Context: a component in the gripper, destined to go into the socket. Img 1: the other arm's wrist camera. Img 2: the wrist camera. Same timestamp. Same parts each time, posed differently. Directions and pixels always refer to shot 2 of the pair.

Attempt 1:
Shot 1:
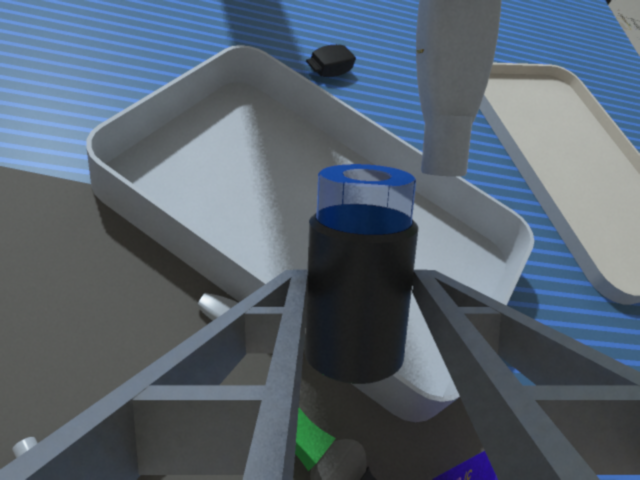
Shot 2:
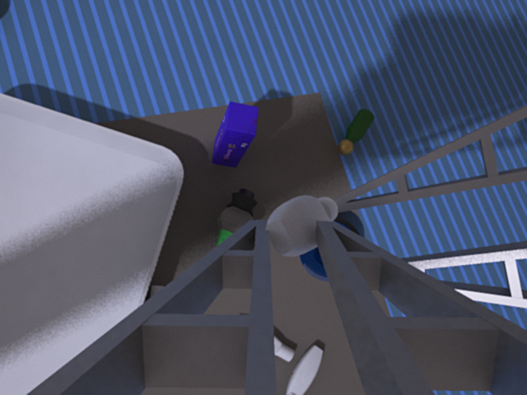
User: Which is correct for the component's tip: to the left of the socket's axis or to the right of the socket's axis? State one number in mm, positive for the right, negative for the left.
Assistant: -1.0
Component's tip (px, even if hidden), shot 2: (325, 209)

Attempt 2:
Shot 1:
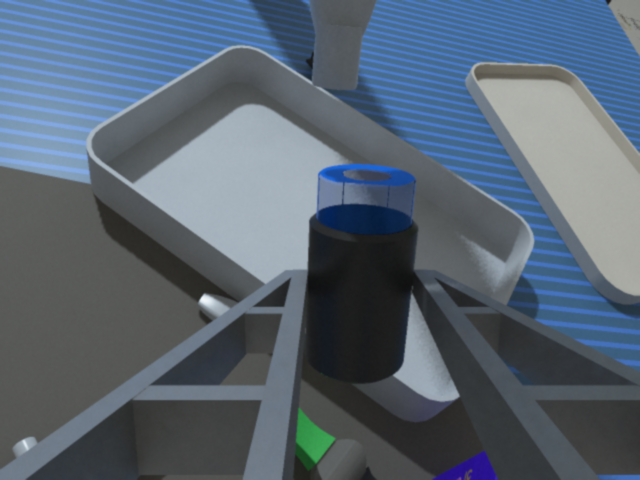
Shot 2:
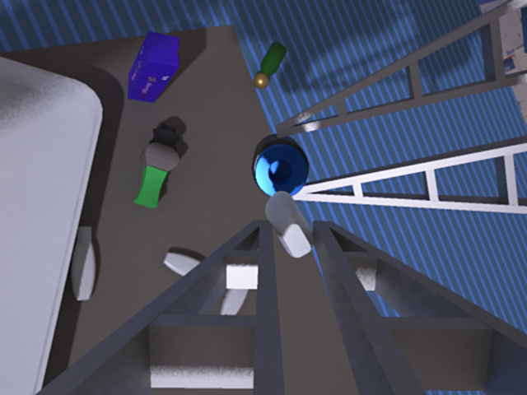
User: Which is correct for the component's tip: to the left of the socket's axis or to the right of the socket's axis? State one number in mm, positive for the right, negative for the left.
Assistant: -0.7
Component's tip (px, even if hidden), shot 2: (281, 203)

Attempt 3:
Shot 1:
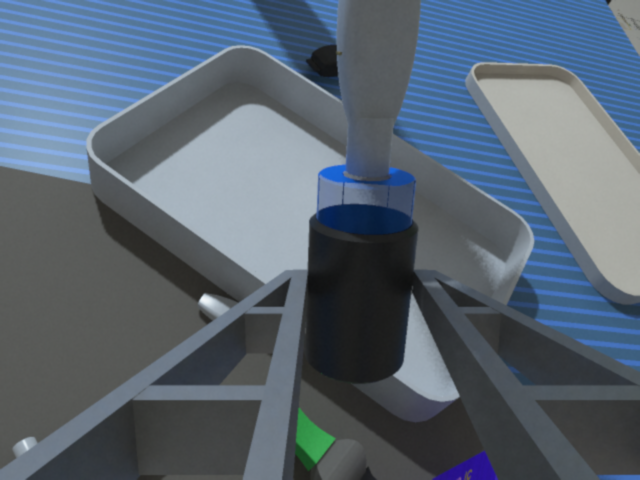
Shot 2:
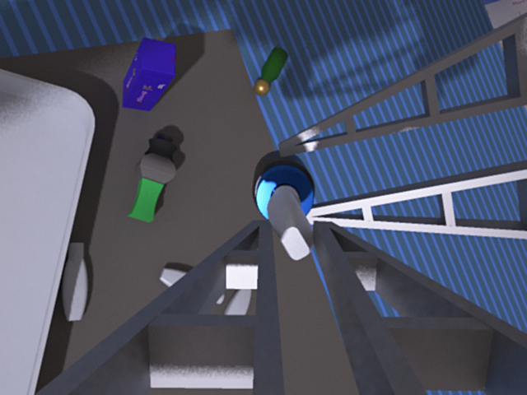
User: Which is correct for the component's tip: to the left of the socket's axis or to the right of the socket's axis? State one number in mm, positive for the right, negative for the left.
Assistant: 0.0
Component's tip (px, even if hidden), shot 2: (285, 198)
